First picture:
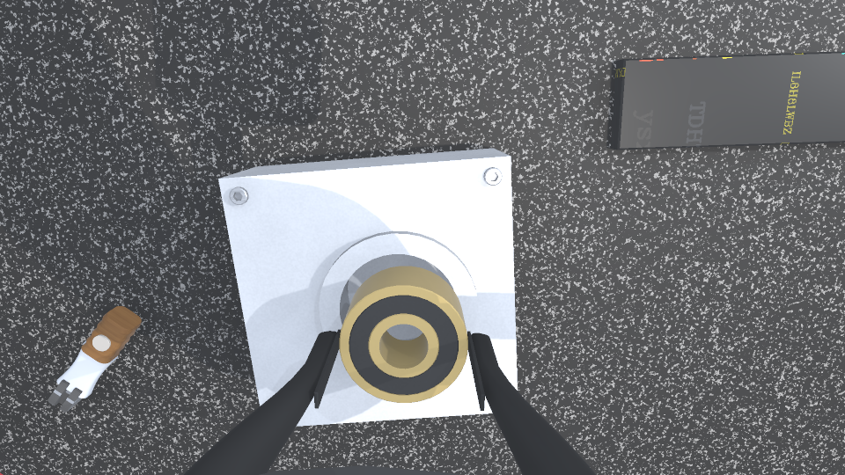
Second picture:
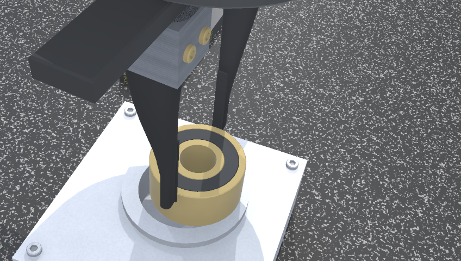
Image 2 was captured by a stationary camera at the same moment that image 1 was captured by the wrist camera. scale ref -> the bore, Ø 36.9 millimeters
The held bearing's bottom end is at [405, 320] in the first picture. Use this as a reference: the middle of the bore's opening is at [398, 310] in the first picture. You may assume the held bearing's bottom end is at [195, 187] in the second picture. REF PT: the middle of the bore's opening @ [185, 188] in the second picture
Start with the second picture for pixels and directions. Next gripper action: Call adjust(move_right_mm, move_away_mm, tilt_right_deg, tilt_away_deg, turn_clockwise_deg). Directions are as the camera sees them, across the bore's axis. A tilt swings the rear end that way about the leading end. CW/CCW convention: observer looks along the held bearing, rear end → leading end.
adjust(-3.8, -0.7, 0, 0, 0)
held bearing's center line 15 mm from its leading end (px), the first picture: [404, 342]
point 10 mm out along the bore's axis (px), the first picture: [397, 324]
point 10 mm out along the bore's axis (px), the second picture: [186, 172]
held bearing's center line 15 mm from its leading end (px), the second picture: [197, 162]
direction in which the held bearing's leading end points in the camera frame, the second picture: [-0.10, 0.69, 0.72]
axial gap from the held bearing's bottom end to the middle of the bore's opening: 0.0002 m
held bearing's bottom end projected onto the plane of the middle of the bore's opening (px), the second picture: [195, 187]
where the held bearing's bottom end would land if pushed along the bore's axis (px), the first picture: [405, 320]

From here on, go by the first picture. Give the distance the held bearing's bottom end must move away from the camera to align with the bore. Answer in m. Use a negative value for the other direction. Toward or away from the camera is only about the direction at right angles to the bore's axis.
-0.0030
